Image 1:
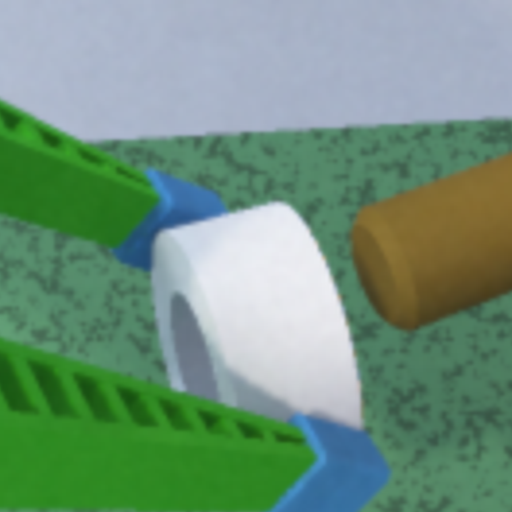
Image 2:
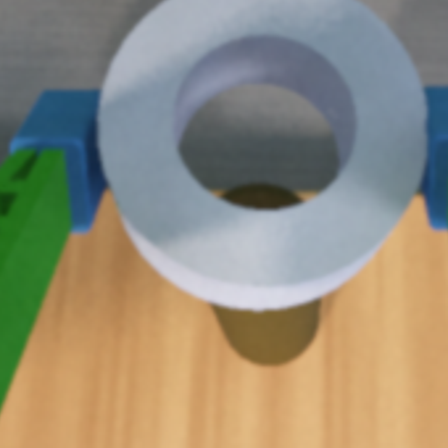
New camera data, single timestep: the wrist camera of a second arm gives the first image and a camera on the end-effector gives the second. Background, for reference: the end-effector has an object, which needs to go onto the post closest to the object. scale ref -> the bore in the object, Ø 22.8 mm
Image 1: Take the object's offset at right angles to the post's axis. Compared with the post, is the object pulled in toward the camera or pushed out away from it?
Pushed out
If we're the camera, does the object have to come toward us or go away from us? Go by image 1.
toward us
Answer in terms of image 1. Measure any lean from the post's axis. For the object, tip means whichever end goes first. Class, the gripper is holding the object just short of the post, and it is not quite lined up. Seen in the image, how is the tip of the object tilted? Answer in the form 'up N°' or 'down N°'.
down 5°
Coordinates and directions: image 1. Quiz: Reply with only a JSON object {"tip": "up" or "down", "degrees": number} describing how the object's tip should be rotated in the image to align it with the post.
{"tip": "up", "degrees": 5}
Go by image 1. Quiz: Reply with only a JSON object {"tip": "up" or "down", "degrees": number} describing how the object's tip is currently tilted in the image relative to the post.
{"tip": "down", "degrees": 5}
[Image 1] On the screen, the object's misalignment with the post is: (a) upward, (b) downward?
(b) downward
